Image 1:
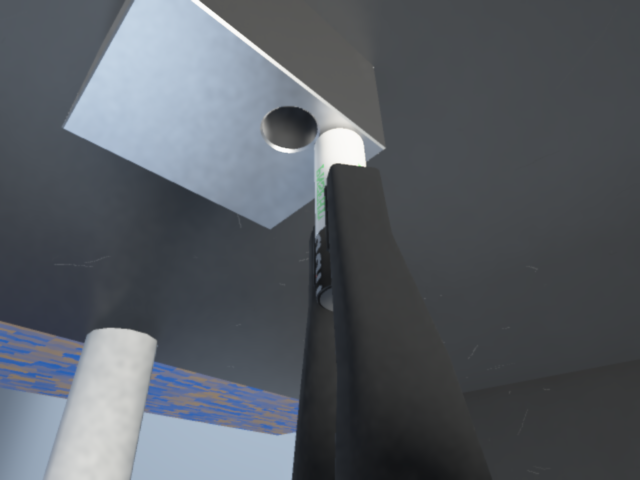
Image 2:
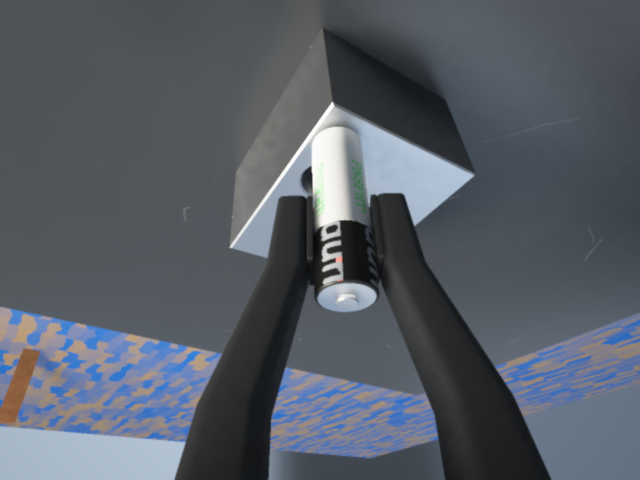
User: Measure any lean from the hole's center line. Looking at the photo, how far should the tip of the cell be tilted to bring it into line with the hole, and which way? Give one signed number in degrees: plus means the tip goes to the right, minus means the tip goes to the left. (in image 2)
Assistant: -3°

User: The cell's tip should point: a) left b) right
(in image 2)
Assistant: a

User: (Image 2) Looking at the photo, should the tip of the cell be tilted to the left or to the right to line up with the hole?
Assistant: To the left.

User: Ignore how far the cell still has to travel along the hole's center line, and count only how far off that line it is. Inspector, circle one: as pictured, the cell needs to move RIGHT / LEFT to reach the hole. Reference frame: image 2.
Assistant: Left

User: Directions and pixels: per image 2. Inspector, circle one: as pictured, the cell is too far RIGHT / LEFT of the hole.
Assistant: Right

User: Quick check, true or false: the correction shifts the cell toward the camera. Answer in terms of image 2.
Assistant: False

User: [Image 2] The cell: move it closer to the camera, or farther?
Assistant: Farther

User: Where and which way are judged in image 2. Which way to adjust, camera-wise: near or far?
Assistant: Far.
